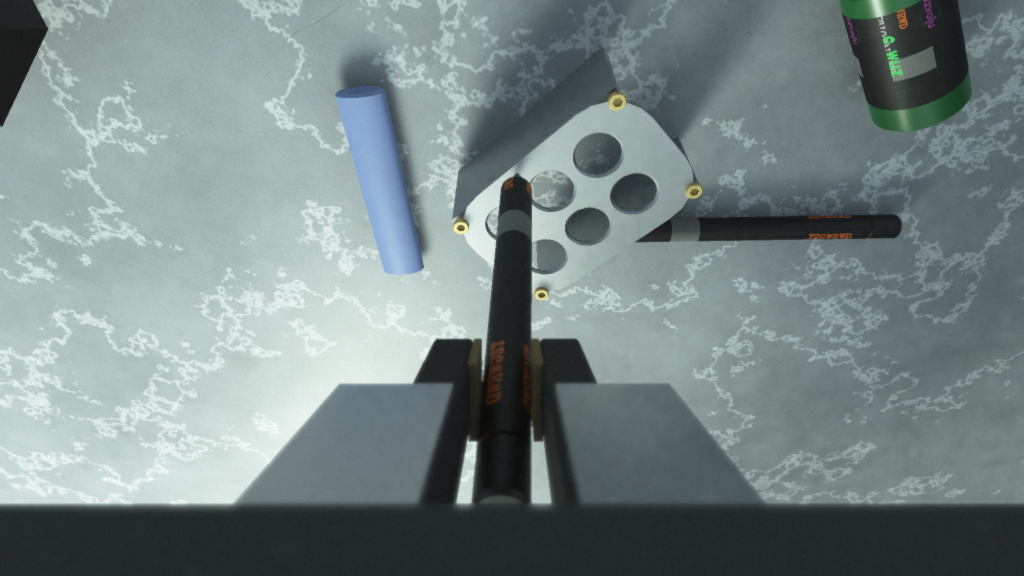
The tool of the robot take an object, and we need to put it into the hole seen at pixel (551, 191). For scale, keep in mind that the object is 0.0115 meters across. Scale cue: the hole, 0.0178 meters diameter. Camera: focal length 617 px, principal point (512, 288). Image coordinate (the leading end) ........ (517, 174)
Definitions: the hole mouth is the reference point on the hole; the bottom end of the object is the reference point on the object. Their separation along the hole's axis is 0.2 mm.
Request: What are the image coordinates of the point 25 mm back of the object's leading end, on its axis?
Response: (515, 204)
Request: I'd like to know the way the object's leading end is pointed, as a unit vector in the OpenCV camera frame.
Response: [0.03, -0.58, 0.82]
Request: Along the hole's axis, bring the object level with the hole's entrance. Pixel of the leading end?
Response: (517, 174)
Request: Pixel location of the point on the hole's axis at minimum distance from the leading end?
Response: (551, 191)
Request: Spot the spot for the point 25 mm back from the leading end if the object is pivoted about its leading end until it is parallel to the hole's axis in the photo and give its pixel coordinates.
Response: (517, 210)
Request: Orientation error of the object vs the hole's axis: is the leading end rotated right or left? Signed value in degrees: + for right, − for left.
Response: 1.2
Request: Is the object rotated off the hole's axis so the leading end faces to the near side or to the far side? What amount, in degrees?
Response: Far side, 5.7°
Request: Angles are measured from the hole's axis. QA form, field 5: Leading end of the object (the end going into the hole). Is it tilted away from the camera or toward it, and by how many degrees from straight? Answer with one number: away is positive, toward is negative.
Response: 5.7°
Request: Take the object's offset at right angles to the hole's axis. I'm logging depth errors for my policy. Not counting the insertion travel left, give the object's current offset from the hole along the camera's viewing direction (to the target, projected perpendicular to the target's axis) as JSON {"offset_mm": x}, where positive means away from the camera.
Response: {"offset_mm": -8.8}
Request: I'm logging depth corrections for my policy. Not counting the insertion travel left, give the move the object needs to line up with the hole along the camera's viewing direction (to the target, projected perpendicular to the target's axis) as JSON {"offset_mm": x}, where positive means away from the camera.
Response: {"offset_mm": 8.8}
